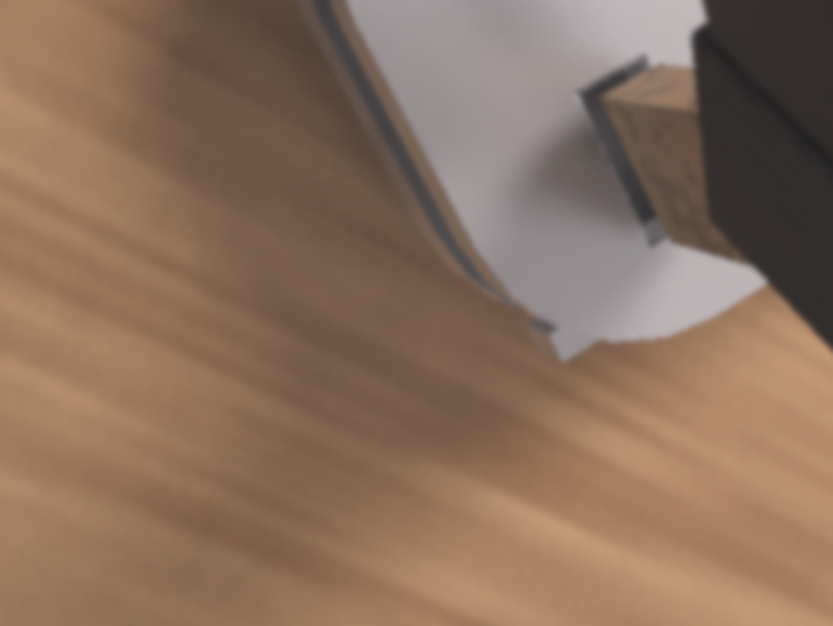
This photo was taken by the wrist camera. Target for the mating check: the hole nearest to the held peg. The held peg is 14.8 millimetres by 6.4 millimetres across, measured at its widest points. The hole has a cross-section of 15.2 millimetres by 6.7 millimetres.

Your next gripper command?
It's lined up and straight, so push it straight in.
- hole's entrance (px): [647, 151]
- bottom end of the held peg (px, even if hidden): [661, 153]
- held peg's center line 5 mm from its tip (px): [684, 158]
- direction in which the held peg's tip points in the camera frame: [-0.48, -0.15, 0.86]

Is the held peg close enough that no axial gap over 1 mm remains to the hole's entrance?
no
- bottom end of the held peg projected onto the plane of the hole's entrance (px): [648, 150]
